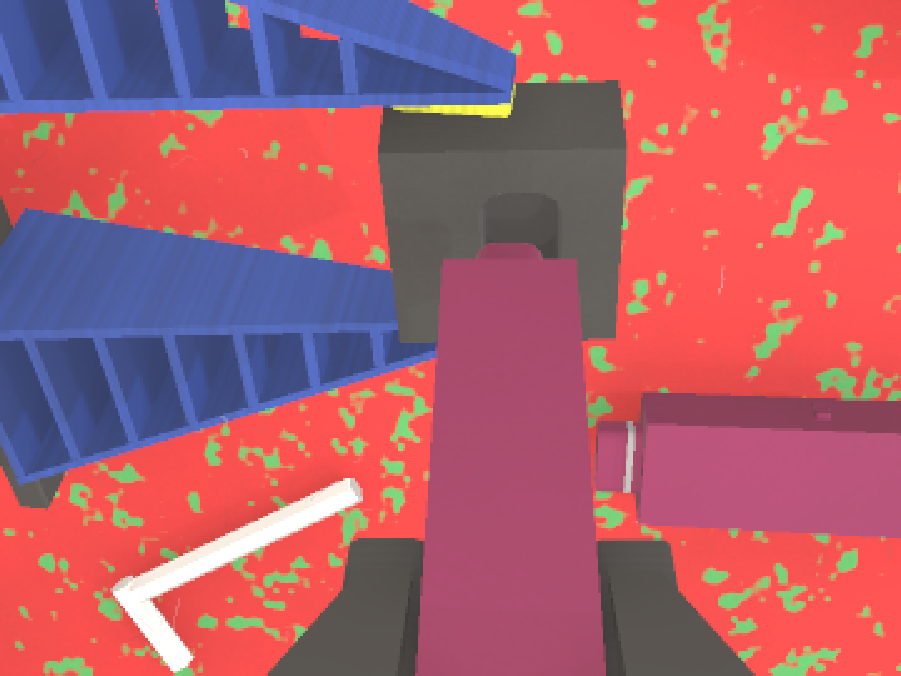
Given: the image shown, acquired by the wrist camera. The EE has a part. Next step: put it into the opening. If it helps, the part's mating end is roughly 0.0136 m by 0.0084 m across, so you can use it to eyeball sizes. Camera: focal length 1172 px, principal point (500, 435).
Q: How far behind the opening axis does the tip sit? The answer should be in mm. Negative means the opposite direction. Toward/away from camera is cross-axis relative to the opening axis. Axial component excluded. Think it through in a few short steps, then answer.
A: Tip at (508, 282), opening at (520, 242)
Gap along the axis ≈ 10.0 mm
Pushed straight in, it lands at (508, 234)
Its miss has a component of 8.3 px toward the viewer
Scale that way ≈ 5.95 px/mm
Offset = 8.3 / 5.95 = 1.4 mm
Answer: -1.4

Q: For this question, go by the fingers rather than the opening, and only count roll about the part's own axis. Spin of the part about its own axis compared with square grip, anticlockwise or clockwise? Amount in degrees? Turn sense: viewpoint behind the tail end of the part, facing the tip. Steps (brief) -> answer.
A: Across its tip, its midline runs from (477, 282) to (540, 282)
Square in the fingers, that would run from (477, 282) to (540, 282)
So it's rolled about 0°
Answer: 0°

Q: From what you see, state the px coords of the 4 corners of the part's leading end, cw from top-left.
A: (476, 242), (541, 242), (538, 320), (478, 320)

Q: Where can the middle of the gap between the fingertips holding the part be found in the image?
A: (509, 579)

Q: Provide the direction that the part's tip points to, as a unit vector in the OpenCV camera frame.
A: [0.00, -0.74, 0.67]

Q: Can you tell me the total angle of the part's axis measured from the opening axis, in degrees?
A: 0°
